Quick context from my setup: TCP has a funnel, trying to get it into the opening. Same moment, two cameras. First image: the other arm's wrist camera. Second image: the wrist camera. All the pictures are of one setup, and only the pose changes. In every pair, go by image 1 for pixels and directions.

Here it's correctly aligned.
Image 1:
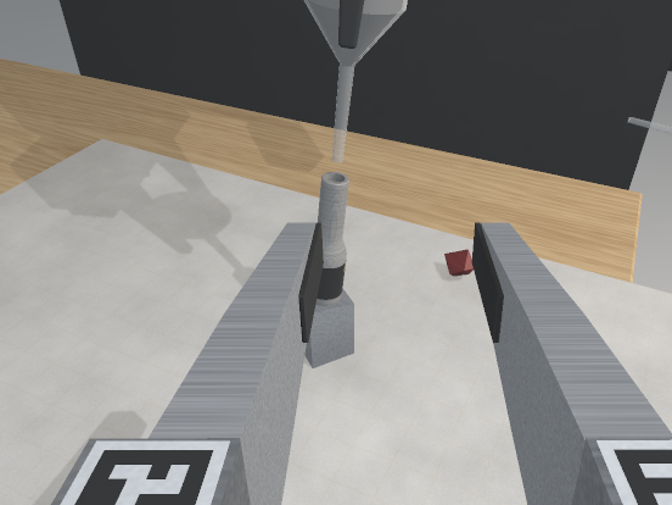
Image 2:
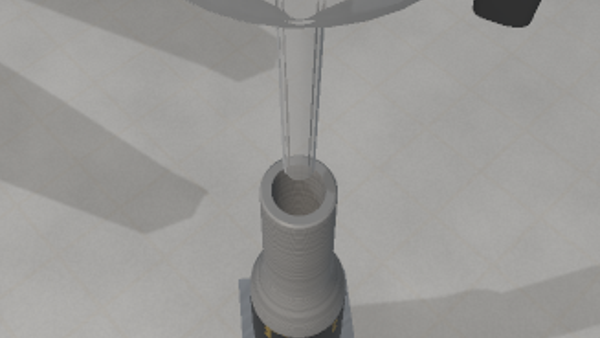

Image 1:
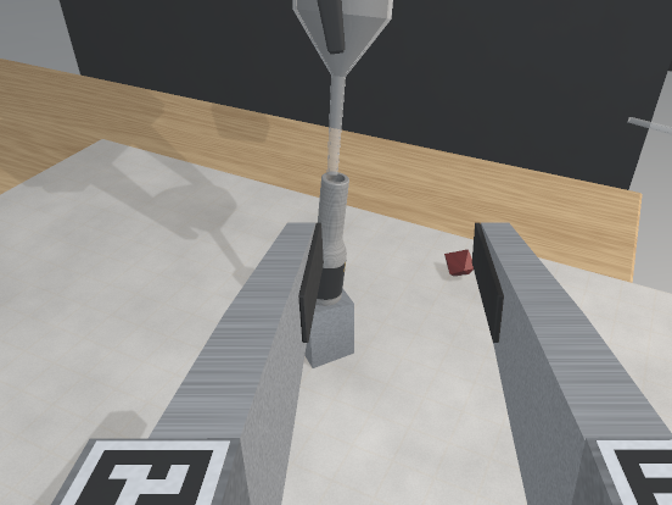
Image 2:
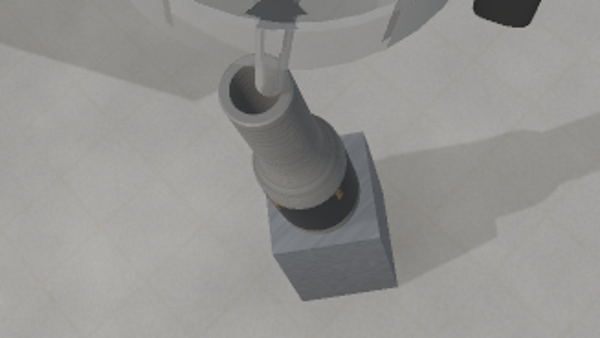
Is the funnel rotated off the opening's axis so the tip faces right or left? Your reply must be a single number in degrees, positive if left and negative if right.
-2

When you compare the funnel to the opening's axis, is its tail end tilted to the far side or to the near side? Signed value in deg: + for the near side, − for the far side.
-13

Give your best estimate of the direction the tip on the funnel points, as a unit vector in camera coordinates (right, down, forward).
[-0.10, 0.92, 0.38]

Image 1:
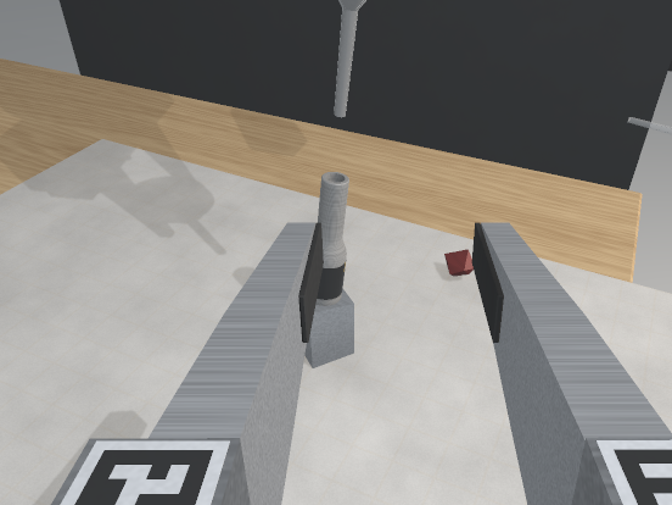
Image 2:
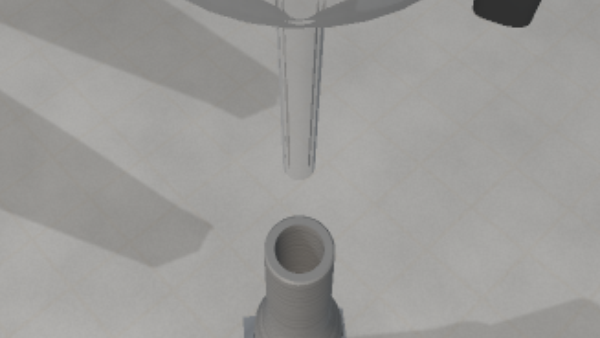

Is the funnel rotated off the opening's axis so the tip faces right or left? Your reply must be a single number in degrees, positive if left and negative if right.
0

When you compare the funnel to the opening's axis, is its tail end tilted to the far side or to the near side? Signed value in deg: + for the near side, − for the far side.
0

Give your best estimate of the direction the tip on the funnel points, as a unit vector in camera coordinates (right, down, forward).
[-0.14, 0.81, 0.57]
